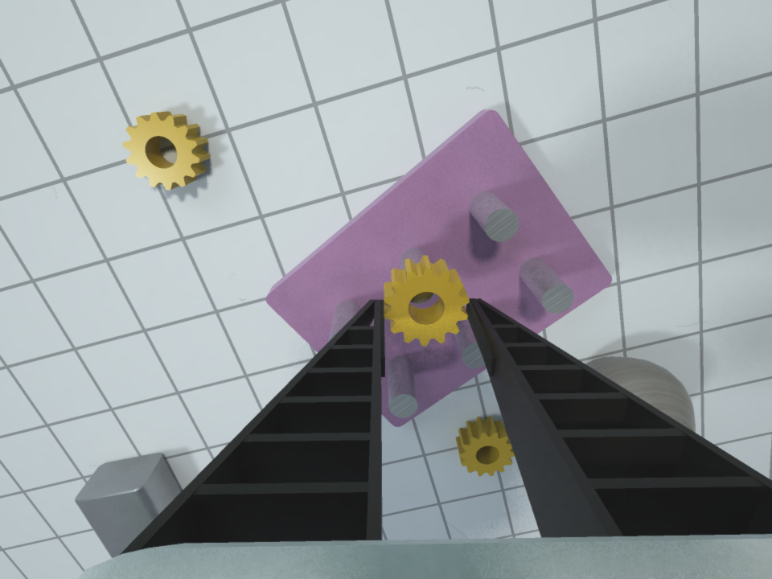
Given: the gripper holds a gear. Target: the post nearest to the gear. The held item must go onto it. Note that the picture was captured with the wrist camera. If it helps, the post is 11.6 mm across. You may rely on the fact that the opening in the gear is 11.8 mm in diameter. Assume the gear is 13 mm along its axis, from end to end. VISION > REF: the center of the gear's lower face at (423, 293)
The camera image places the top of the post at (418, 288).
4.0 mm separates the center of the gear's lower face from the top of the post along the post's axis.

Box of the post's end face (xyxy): [402, 273, 434, 303]
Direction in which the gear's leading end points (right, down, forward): [-0.01, -0.39, 0.92]
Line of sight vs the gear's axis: 24°
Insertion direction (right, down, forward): [-0.01, -0.39, 0.92]
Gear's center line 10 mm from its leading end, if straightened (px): (425, 305)
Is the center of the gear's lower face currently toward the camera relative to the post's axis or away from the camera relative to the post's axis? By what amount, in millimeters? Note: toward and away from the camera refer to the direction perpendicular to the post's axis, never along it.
Away, 0.3 mm
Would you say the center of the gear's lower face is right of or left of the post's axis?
Right
